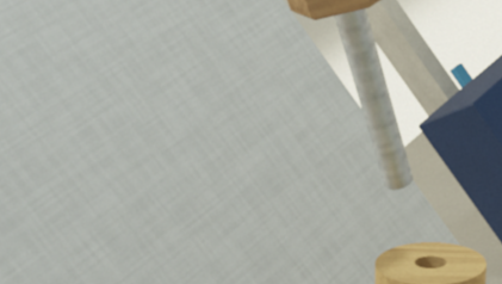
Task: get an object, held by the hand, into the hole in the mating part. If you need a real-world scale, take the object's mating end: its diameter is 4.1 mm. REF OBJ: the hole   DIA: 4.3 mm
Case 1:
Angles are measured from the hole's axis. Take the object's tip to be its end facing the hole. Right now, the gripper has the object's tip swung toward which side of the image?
Right
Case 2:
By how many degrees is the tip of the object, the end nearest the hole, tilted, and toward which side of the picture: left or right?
14° to the right
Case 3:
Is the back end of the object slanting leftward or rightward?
It slants leftward.
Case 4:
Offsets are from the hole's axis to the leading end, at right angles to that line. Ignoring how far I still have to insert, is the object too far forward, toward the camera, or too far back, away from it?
It's too far back.
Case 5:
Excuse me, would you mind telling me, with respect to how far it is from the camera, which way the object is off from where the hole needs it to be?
Too far from the camera
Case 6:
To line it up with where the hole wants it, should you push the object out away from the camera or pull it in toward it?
Pull in
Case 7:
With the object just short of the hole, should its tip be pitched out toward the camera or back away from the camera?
Out toward the camera
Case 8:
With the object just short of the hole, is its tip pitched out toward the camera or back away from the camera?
Back away from the camera
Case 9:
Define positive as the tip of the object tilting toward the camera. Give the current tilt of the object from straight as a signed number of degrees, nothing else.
-12
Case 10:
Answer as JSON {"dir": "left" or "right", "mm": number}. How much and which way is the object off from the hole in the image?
{"dir": "left", "mm": 4.2}
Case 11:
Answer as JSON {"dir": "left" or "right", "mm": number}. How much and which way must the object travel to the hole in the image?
{"dir": "right", "mm": 4.2}
